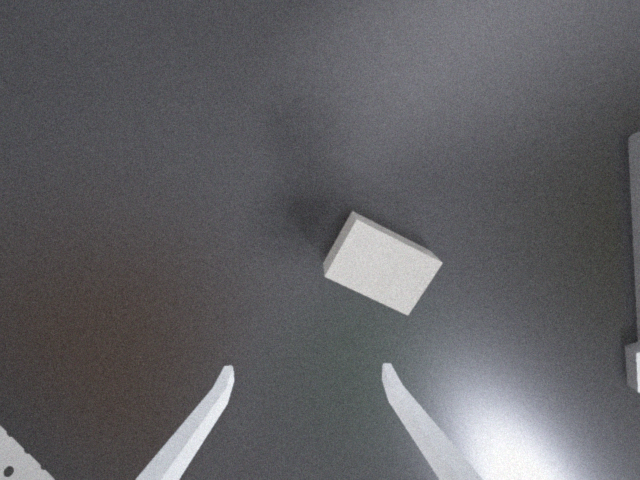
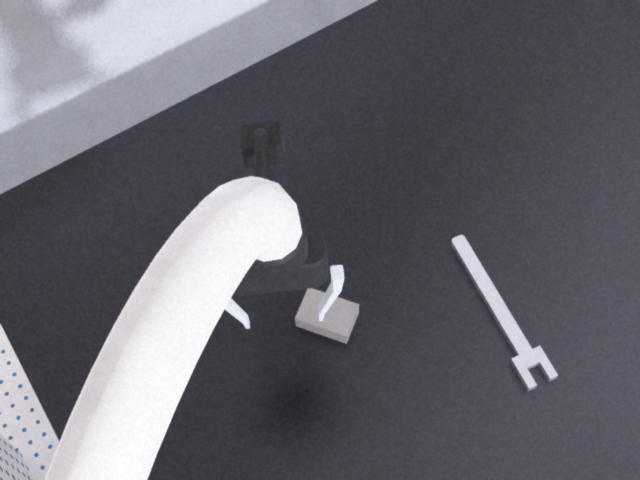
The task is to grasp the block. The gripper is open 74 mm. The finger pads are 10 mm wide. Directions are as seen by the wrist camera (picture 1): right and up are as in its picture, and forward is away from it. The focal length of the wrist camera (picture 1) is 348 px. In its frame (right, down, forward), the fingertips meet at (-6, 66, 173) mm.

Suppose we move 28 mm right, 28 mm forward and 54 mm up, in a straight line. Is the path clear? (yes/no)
yes
